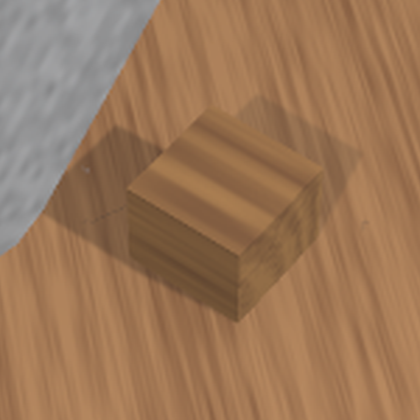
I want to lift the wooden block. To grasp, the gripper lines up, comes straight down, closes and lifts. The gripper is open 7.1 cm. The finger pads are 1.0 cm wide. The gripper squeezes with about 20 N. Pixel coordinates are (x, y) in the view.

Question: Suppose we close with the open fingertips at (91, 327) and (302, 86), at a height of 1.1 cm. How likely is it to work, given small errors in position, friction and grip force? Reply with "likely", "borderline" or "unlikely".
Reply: likely
